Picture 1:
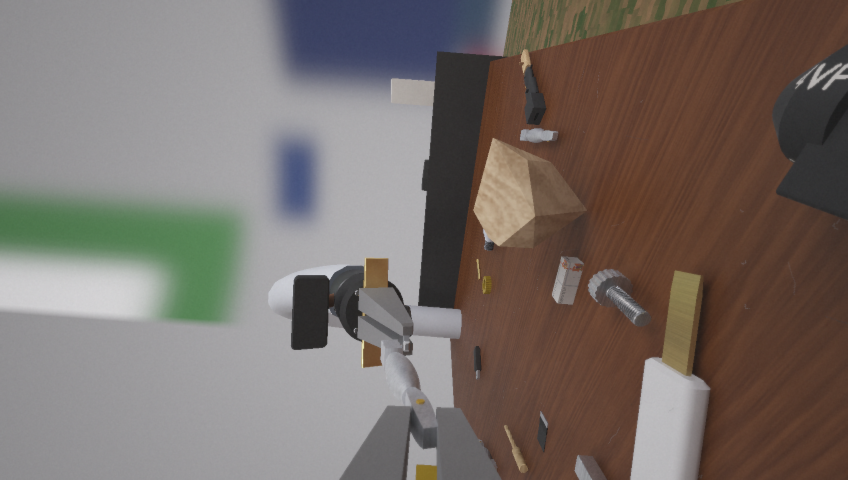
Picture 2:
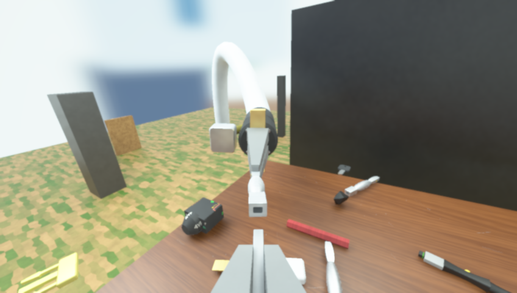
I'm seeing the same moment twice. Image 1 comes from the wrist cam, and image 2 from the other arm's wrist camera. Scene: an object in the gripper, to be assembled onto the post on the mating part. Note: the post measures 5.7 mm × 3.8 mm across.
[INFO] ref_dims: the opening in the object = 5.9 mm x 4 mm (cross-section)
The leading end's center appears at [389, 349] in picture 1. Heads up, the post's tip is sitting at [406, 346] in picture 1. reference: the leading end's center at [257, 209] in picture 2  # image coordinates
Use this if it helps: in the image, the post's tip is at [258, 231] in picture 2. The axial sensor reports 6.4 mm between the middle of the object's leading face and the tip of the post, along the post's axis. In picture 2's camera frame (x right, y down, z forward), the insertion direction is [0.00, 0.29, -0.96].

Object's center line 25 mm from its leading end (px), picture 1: [396, 364]
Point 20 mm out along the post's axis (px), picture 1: [407, 358]
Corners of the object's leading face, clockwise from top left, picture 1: [381, 339], [397, 339], [397, 359], [380, 360]
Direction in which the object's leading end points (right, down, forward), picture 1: [-0.24, 0.07, 0.97]
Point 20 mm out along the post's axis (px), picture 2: [258, 210]
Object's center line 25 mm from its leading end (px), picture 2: [256, 194]
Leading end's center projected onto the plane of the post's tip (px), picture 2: [257, 216]
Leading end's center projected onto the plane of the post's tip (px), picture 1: [389, 346]

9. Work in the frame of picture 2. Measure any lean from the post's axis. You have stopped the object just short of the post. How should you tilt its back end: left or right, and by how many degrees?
Right, 2°

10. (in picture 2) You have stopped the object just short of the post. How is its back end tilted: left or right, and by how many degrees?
Left, 2°

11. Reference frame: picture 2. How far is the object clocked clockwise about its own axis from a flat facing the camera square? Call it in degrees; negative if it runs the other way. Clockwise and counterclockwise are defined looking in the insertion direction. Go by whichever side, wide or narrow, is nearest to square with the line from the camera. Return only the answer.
-3

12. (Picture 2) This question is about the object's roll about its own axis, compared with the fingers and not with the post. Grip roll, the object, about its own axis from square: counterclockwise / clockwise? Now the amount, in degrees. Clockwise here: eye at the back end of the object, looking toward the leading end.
0°

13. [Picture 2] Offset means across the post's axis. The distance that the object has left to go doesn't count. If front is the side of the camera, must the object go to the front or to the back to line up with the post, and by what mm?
To the back, 10 mm.

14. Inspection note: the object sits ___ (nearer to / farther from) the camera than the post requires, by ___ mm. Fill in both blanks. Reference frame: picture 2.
Nearer to, 10 mm

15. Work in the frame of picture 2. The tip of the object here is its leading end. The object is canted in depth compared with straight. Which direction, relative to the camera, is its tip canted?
Toward the camera

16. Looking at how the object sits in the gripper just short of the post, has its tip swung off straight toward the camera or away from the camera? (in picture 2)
Its tip has swung 9° toward the camera.

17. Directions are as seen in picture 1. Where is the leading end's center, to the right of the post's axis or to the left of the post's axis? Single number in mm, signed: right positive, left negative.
-10
